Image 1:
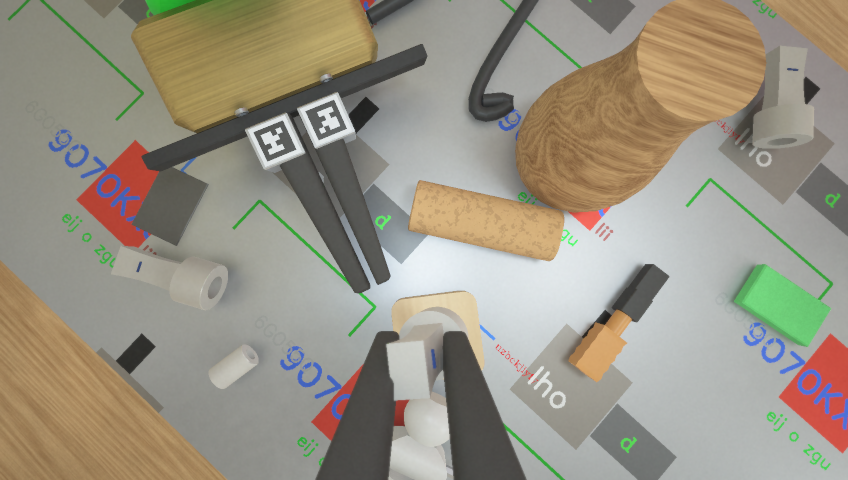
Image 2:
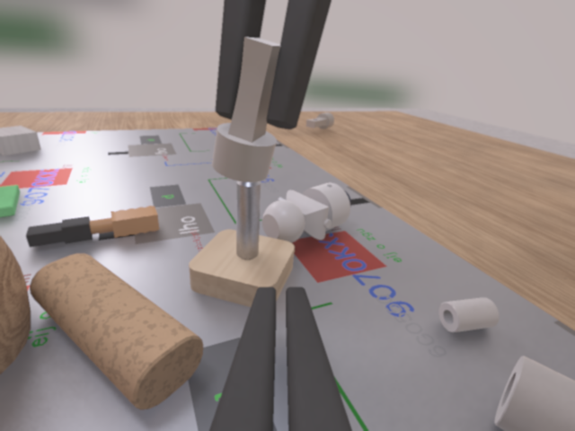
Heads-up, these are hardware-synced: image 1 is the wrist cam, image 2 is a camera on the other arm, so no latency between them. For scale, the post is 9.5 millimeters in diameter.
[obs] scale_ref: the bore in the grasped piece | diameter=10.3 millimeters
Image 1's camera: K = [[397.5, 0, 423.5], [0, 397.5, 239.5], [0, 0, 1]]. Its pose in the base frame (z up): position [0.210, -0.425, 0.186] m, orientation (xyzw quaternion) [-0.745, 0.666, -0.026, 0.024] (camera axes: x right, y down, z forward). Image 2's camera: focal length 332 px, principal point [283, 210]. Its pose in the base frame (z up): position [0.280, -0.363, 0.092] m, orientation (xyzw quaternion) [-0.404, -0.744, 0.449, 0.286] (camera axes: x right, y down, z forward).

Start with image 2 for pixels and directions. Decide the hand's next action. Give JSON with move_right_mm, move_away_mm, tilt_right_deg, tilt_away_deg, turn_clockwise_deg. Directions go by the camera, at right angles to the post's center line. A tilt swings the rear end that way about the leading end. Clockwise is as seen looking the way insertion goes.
{"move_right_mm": 3.2, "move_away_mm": 6.0, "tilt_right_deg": -10, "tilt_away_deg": 6, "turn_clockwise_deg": 0}
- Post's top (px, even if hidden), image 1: [437, 354]
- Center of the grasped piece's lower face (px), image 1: [437, 337]
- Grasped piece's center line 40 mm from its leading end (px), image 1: [410, 368]
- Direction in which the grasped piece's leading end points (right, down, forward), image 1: [0.19, 0.06, 0.98]
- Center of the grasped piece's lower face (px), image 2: [240, 169]
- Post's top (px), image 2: [248, 179]
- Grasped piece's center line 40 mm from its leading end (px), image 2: [264, 50]
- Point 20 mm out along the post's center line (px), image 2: [249, 127]
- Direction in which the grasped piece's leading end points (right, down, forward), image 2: [-0.25, 0.84, 0.49]
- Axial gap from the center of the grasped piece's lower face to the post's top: 6.2 mm
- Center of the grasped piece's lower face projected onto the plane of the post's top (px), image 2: [240, 184]
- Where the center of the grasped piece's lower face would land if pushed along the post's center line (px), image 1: [437, 334]

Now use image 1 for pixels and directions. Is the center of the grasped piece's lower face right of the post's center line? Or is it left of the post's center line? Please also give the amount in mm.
Left, 0.2 mm

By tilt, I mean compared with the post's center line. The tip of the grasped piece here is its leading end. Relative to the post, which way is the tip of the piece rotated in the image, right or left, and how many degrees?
Right, 12 degrees

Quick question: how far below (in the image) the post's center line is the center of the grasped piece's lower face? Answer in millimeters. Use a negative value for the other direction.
-6.8

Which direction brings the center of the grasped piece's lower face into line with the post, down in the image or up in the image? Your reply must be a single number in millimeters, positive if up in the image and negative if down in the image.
-6.8
